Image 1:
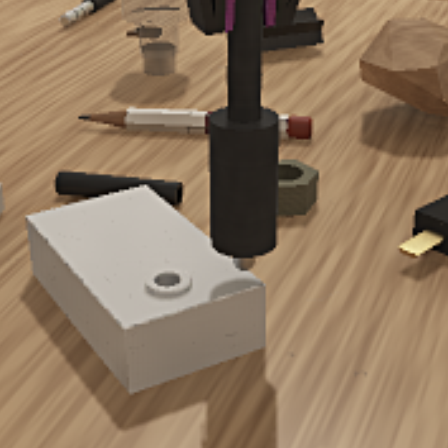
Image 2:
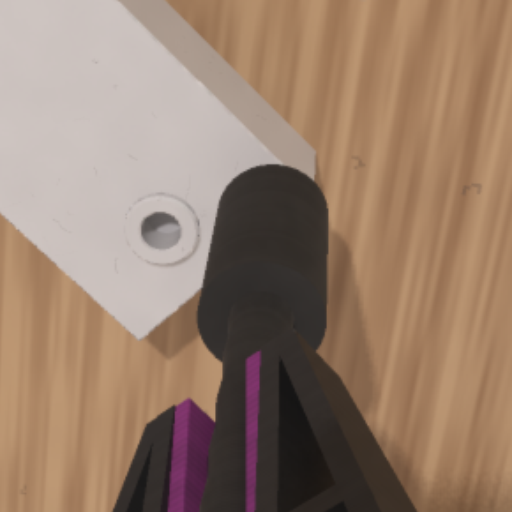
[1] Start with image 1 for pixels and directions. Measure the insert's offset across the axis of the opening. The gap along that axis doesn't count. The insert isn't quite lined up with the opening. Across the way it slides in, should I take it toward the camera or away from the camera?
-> toward
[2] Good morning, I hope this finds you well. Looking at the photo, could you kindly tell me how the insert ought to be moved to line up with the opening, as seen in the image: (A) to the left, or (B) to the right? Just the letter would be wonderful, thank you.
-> A
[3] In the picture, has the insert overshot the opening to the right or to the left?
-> It has overshot to the right.
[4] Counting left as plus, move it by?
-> 18 mm
